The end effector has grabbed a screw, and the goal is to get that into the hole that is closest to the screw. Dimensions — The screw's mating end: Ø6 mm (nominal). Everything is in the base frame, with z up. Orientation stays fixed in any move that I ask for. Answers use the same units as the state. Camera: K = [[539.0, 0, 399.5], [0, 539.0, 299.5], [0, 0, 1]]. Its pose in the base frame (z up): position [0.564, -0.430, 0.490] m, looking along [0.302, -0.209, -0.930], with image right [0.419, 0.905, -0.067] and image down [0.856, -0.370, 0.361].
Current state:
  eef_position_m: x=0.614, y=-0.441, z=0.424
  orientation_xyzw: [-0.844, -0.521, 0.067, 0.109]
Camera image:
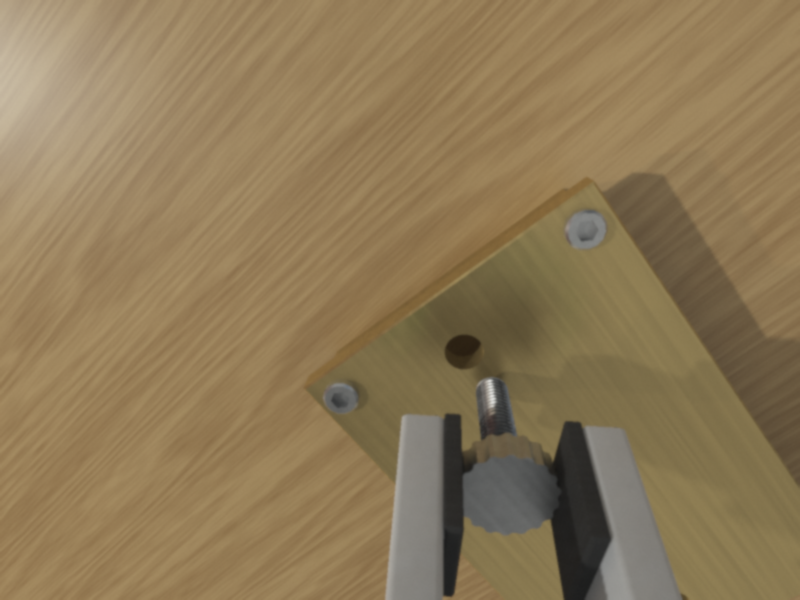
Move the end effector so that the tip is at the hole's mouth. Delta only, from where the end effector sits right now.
x=-0.008, y=-0.002, z=-0.003
